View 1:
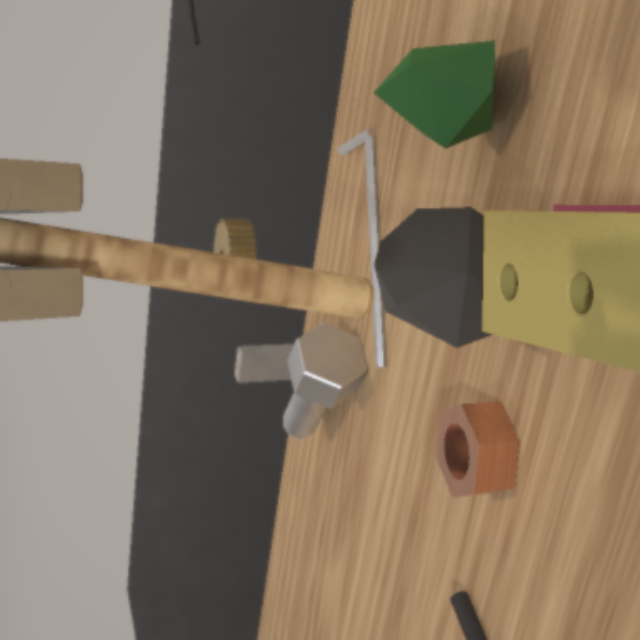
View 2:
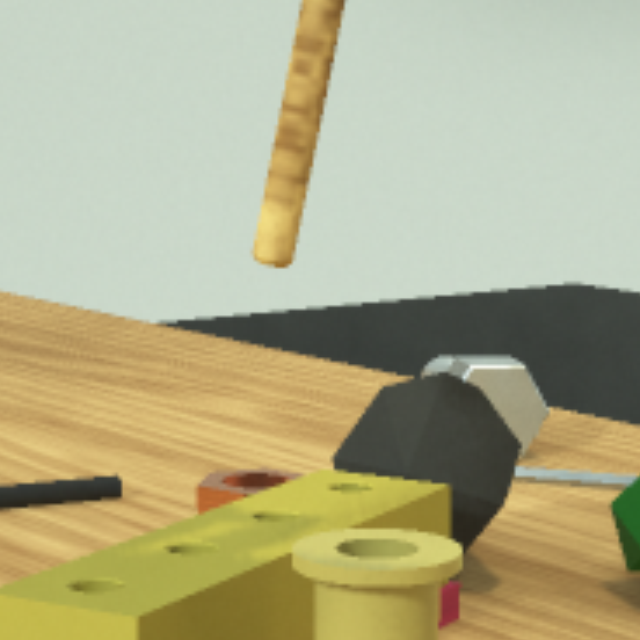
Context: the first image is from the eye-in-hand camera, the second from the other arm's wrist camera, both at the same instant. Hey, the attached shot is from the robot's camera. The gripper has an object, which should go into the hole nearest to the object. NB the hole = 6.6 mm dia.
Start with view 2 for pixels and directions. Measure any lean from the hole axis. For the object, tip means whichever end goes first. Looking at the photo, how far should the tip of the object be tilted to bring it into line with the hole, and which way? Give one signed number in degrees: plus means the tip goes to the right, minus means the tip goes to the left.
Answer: 11°

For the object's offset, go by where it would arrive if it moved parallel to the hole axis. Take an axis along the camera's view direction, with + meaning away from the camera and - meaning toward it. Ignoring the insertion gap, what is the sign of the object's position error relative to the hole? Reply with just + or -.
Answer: -

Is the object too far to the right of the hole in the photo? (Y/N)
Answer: N

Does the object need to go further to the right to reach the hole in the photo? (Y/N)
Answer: Y
